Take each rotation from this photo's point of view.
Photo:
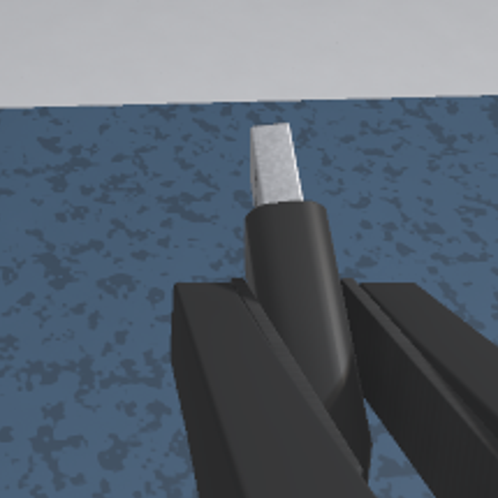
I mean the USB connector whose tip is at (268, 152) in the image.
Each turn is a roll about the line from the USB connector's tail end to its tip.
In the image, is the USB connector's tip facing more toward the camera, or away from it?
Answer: away
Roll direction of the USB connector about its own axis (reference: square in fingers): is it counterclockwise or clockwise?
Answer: counterclockwise
